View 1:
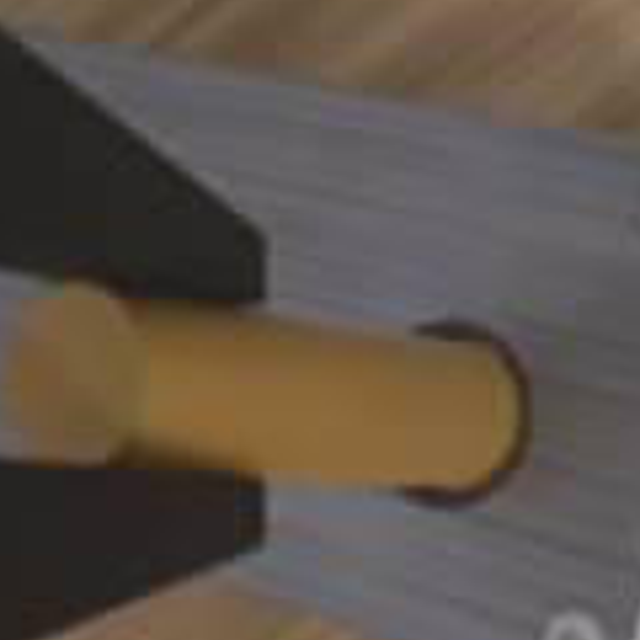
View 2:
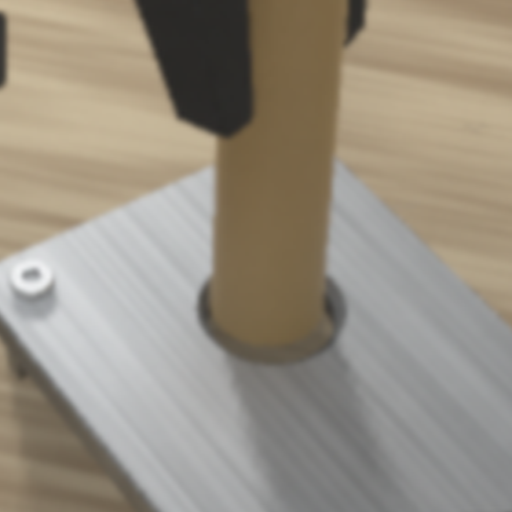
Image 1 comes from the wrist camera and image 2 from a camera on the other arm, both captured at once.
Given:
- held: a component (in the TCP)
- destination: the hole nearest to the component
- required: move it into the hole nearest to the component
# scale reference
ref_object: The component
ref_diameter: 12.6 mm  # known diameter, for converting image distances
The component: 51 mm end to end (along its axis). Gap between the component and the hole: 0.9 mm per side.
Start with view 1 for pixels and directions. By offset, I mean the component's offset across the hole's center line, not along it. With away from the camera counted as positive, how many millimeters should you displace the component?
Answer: 1 mm
